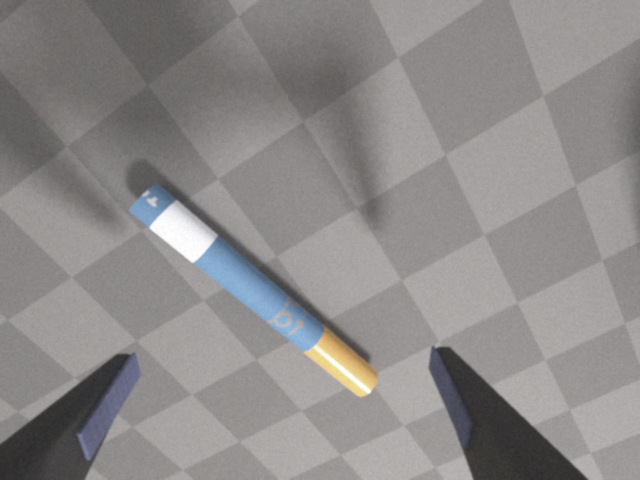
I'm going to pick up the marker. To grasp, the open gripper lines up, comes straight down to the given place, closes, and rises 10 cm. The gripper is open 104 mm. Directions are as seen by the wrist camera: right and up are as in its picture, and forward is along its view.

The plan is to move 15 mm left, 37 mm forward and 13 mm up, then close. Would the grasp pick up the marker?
No.

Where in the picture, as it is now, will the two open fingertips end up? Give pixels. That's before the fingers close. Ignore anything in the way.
(147, 306) and (373, 301)
